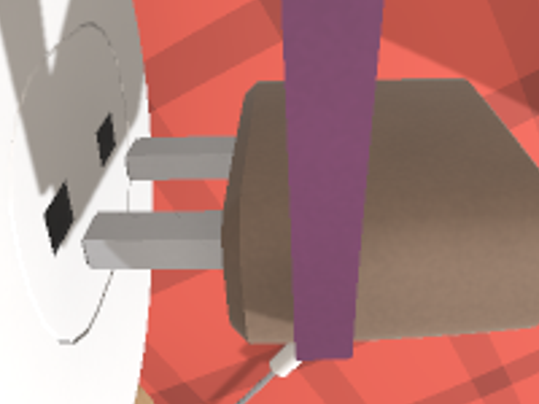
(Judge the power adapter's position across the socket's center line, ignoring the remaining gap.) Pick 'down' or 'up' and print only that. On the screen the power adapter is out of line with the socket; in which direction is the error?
down
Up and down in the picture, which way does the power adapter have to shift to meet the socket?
Up
